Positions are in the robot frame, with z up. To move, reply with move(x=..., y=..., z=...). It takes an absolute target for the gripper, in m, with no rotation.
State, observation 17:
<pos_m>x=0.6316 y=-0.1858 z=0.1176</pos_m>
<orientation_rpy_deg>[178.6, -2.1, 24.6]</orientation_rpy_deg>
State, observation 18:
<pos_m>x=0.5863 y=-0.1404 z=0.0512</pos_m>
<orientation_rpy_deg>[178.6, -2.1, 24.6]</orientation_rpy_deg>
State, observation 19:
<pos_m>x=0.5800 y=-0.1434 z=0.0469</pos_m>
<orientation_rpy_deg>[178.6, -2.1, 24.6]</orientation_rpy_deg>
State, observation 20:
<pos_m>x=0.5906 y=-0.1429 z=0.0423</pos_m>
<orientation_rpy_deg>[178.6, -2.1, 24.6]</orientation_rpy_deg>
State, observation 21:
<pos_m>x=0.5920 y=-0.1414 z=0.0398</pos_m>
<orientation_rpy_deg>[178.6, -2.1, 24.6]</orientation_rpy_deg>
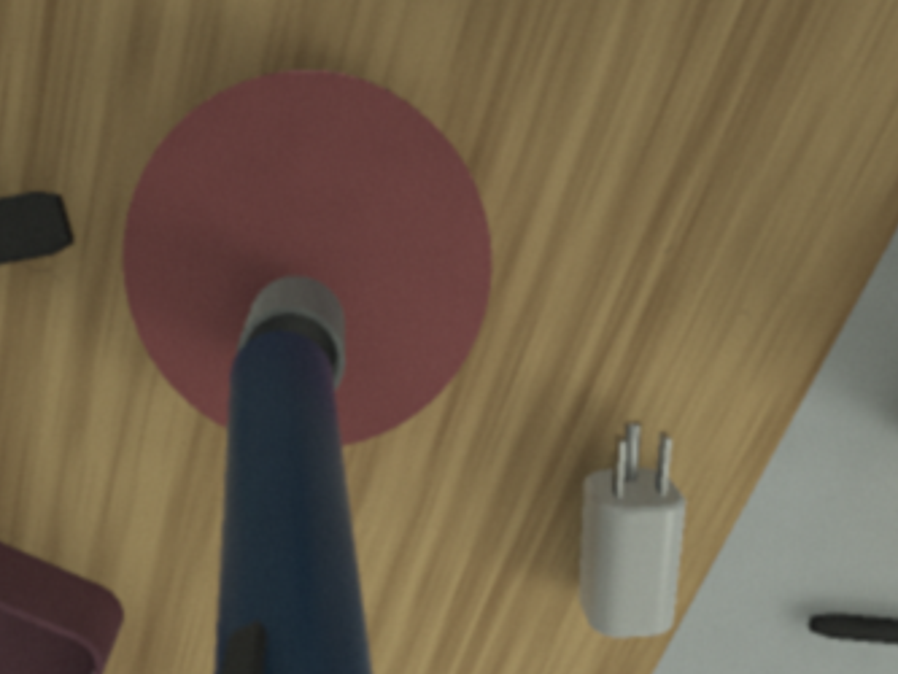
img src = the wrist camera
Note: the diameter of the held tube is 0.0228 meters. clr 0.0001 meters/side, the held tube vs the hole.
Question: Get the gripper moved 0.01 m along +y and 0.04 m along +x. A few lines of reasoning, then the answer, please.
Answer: Now at x=0.5920 y=-0.1414 z=0.0398
Move by x=0.0400 y=0.0100 z=0.0000
x: 0.5920 + 0.0400 = 0.6320
y: -0.1414 + 0.0100 = -0.1314
z: 0.0398 + 0.0000 = 0.0398
=> move(x=0.6320, y=-0.1314, z=0.0398)
